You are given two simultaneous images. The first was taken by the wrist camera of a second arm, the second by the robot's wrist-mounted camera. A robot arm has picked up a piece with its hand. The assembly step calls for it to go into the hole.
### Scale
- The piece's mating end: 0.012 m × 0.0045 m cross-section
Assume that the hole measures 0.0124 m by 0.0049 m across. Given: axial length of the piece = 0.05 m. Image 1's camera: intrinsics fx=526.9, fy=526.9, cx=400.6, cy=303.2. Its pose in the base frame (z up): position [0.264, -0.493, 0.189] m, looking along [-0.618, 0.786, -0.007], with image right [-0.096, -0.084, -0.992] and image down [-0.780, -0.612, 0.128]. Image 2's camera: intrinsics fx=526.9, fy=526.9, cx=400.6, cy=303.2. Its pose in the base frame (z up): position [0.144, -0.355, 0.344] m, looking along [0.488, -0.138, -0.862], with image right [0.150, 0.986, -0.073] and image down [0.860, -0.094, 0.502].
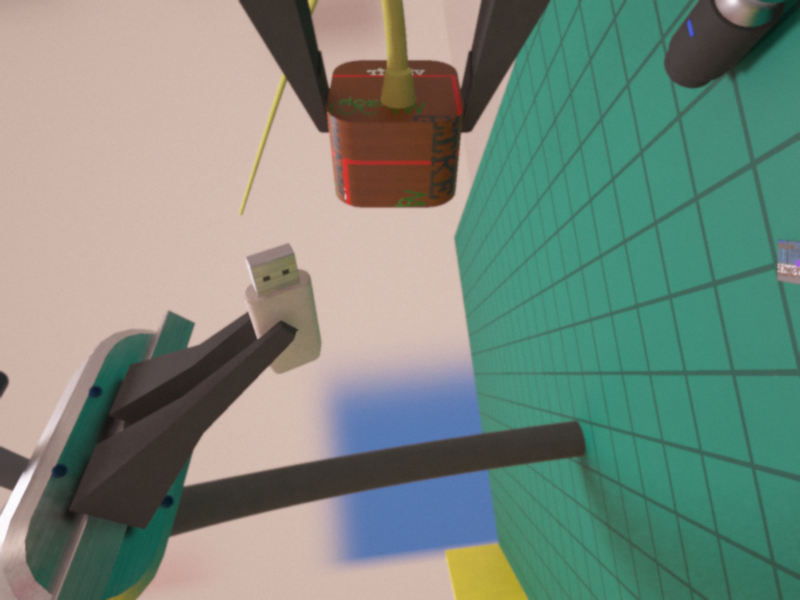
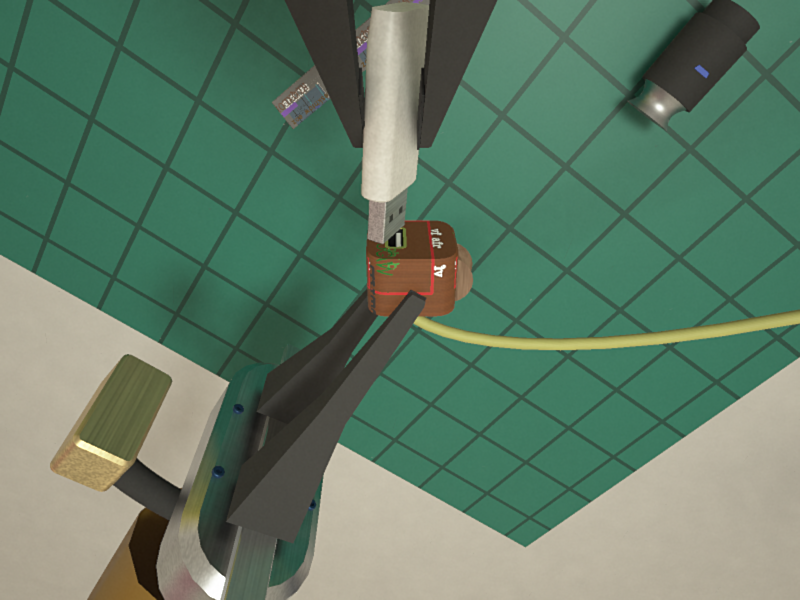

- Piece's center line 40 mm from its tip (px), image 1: (291, 342)
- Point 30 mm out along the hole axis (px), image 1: (398, 277)
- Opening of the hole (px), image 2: (395, 237)
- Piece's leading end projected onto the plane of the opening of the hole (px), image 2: (387, 295)
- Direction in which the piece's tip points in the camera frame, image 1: [0.02, -0.62, -0.78]

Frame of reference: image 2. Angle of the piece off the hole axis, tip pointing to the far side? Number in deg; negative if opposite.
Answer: 1

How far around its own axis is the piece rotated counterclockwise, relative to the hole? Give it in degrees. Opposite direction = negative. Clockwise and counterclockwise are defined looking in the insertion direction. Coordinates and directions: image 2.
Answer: -27

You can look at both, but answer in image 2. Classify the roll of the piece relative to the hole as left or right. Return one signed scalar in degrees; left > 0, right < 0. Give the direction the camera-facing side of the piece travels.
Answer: 27
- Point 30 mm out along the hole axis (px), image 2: (395, 146)
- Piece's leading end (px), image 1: (269, 254)
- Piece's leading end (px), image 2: (386, 232)

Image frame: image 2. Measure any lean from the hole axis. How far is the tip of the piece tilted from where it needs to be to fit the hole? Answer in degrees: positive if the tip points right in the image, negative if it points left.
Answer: -4°
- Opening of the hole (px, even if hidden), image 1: (398, 185)
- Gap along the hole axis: 19.2 mm

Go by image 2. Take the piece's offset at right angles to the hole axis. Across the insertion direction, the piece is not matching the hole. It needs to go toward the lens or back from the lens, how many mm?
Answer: Back from the lens, 33.3 mm.

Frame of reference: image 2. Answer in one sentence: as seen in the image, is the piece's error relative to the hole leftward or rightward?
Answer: Its error is leftward.
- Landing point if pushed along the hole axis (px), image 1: (254, 192)
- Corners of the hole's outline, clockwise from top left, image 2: (388, 228), (402, 228), (403, 246), (388, 246)

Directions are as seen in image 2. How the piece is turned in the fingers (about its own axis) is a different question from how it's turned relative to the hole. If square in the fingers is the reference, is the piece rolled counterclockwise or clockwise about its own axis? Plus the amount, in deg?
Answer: Clockwise, 27 degrees
